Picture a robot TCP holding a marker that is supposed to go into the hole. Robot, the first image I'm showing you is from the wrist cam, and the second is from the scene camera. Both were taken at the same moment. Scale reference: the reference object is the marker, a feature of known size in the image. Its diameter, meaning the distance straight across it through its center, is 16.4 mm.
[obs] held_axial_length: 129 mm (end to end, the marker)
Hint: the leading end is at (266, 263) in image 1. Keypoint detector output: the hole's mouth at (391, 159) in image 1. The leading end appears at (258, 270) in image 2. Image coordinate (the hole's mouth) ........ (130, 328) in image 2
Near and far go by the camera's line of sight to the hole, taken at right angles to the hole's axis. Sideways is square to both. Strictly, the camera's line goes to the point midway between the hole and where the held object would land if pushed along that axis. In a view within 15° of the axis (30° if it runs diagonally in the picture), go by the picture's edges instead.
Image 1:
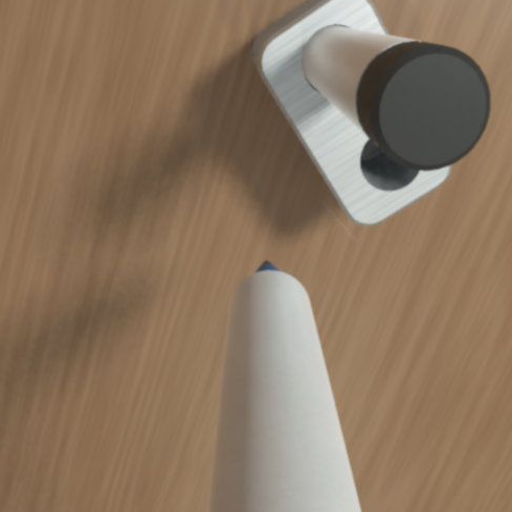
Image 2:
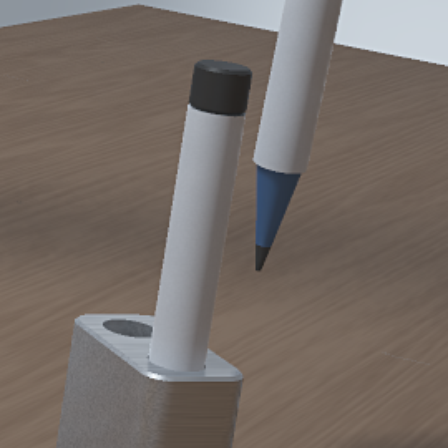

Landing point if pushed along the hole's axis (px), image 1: (262, 239)
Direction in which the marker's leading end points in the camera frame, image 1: [-0.06, -0.32, 0.95]
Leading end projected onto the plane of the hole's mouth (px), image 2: (248, 329)
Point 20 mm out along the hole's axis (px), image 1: (409, 177)
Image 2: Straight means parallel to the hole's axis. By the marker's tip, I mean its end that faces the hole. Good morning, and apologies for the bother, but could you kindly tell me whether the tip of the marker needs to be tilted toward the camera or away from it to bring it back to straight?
Toward
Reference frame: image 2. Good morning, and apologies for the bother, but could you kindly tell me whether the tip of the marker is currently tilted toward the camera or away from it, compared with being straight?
Away
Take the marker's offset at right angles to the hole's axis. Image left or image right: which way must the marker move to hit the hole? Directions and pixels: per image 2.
Image left
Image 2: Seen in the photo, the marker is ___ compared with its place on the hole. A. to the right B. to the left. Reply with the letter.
A
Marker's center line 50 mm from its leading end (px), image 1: (271, 337)
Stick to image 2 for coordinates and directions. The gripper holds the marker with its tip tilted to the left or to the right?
The tip is tilted to the left.
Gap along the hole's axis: 1.9 cm
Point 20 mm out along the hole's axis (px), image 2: (140, 265)
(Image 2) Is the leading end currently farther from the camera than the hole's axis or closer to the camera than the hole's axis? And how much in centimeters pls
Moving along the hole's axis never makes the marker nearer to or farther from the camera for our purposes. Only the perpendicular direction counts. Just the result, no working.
Farther, 2.1 cm
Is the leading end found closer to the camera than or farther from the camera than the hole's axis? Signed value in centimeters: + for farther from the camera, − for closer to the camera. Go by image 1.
0.3
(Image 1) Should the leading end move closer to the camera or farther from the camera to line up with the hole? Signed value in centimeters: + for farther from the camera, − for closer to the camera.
-0.3
